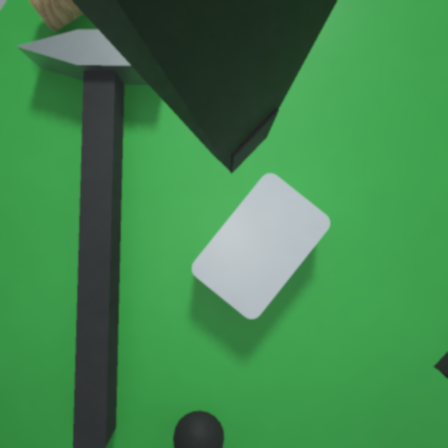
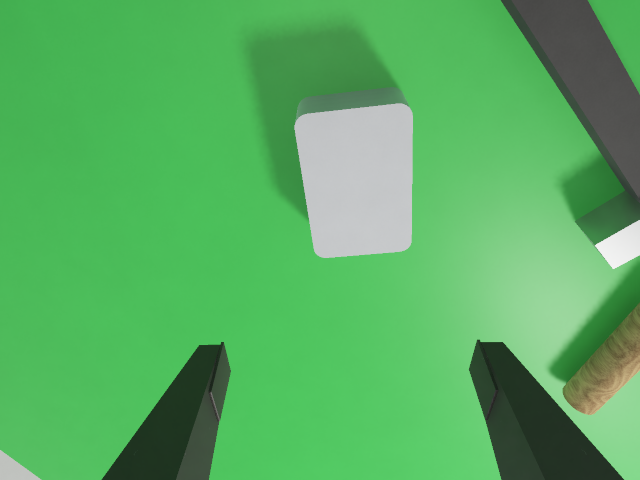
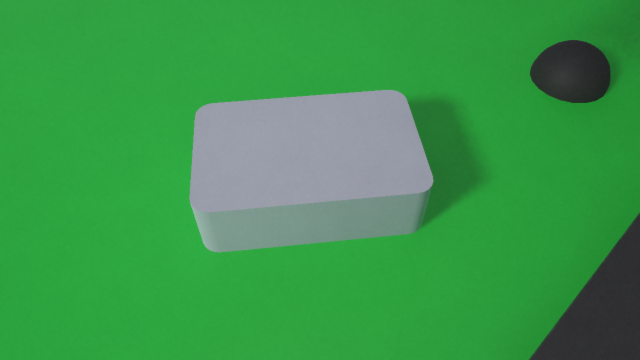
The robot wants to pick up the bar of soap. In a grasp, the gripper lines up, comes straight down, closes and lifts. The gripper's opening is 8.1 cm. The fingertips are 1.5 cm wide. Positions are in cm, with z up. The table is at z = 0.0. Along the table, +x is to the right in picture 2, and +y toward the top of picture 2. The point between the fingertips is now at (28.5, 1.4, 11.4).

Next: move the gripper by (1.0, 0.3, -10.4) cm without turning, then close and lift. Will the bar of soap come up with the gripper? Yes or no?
Yes

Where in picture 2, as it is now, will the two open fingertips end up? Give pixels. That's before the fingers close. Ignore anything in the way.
(283, 192) and (437, 189)

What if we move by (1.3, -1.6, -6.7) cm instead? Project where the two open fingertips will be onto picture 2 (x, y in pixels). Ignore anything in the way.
(284, 266) and (453, 263)

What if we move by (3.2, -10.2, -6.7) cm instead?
(322, 376) and (458, 375)

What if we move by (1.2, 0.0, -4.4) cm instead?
(275, 270) and (471, 268)

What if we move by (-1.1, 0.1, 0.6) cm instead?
(188, 368) and (442, 366)
